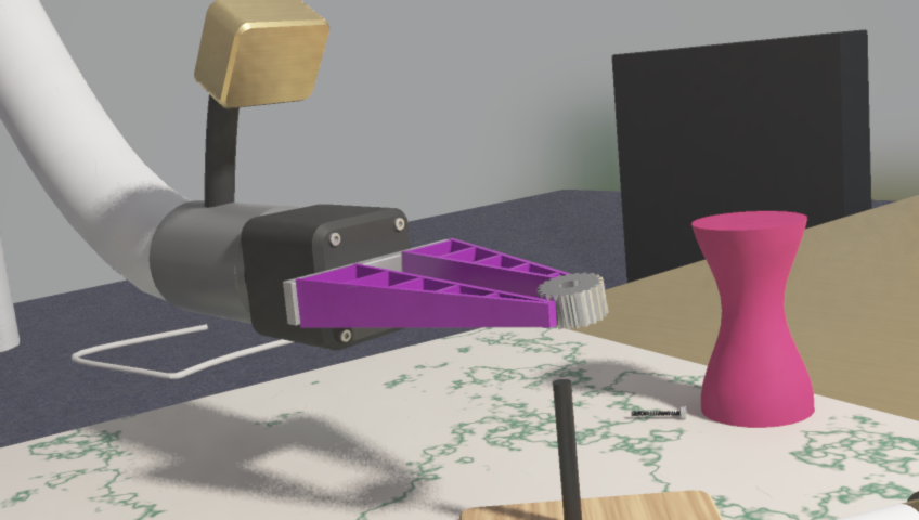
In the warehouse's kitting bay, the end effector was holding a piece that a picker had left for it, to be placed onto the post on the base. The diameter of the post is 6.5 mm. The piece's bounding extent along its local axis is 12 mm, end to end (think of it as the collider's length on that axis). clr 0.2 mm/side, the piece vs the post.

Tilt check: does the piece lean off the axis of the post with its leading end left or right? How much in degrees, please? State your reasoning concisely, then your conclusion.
Leading end at (575, 316)
10 mm back along its center line: (570, 288)
If it were straight, that would be at (573, 287)
The difference has a component of 2.9 px left
At about 3.03 px/mm, that's 2.9 / 3.03 = 1.0 mm
Its upper end leans asin(1.0 / 10) = 6° that way, so its leading end points right
=> 6° right
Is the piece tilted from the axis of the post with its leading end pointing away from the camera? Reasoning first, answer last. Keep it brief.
Leading end at (575, 316)
10 mm back along its center line: (570, 288)
If it were straight, that would be at (573, 287)
The difference has a component of 0.8 px toward the camera
At about 0.65 px/mm, that's 0.8 / 0.65 = 1.2 mm
Its upper end leans asin(1.2 / 10) = 7° that way, so its leading end points away from the camera
=> Yes
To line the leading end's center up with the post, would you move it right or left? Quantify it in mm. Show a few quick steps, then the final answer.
Leading end at (575, 316), post at (561, 381)
Gap along the axis ≈ 23.3 mm
Pushed straight on, it lands at (580, 383)
Its miss has a component of 19.0 px right
Scale that way ≈ 2.95 px/mm
Offset = 19.0 / 2.95 = 6.4 mm
=> 6.4 mm left
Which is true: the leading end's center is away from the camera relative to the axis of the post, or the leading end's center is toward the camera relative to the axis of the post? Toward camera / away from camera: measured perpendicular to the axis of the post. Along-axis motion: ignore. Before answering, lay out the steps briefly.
Leading end at (575, 316), post at (561, 381)
Gap along the axis ≈ 23.3 mm
Pushed straight on, it lands at (580, 383)
Its miss has a component of 2.7 px toward the camera
Scale that way ≈ 0.89 px/mm
Offset = 2.7 / 0.89 = 3.0 mm
=> Toward
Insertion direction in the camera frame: [0.10, 0.98, 0.19]
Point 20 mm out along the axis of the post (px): (557, 325)
